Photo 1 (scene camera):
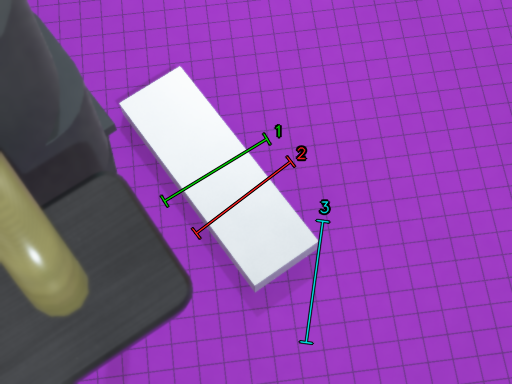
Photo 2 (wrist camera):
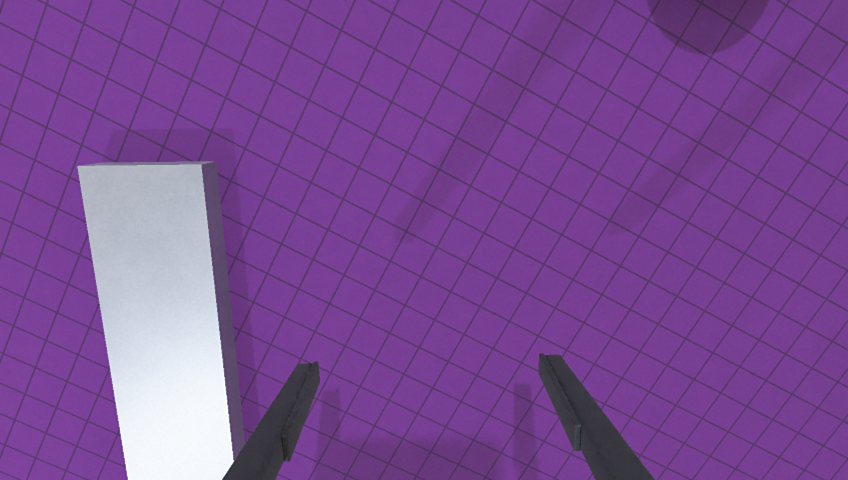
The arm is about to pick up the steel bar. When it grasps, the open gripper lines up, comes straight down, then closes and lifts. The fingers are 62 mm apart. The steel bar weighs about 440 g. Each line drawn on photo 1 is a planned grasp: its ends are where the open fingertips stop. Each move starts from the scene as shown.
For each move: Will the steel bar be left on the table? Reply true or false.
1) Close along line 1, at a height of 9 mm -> false
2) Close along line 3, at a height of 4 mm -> true
